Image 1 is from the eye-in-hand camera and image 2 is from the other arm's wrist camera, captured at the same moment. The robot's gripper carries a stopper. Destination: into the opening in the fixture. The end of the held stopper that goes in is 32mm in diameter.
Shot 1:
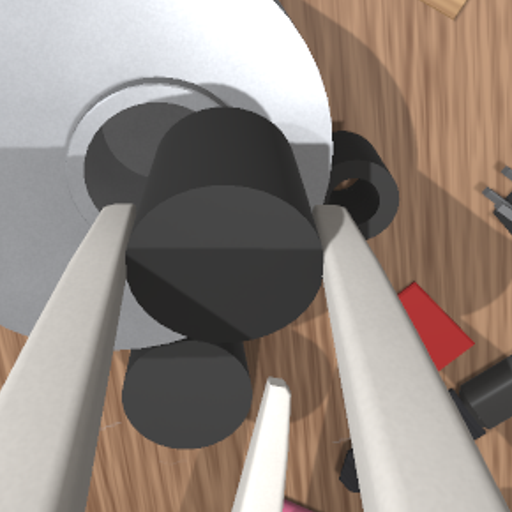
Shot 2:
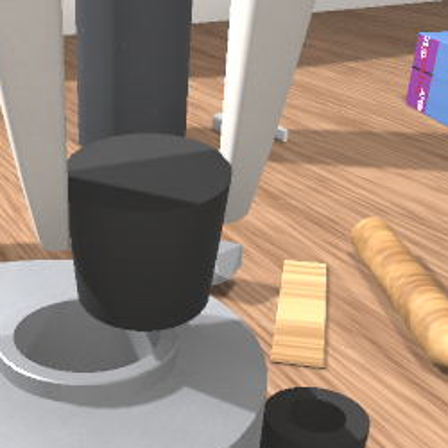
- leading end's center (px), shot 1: (224, 168)
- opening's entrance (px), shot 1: (158, 172)
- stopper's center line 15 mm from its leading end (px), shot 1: (224, 213)
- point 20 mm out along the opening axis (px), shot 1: (153, 218)
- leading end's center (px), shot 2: (143, 290)
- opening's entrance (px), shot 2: (86, 332)
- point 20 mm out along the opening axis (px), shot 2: (84, 250)
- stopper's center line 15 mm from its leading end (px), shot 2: (144, 233)
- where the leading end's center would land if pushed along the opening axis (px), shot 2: (142, 316)
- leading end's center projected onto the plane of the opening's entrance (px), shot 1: (223, 155)
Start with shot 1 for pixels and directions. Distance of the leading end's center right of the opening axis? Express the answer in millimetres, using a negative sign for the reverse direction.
14.2
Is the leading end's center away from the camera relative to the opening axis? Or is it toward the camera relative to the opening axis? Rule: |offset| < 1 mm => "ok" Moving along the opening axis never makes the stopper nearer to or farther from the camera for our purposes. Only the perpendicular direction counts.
toward
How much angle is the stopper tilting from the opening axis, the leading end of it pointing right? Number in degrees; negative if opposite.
2
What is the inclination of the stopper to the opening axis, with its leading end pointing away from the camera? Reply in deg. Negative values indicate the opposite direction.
-9
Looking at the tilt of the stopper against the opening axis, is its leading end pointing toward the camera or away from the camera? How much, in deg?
9° toward
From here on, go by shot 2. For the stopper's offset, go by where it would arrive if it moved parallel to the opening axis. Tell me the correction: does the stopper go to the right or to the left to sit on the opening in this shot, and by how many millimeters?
To the left, 12.7 millimeters
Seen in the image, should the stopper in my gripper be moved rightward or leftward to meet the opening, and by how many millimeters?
Leftward, 12.7 mm
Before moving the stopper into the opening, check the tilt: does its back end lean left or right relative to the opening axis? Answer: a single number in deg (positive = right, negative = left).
0
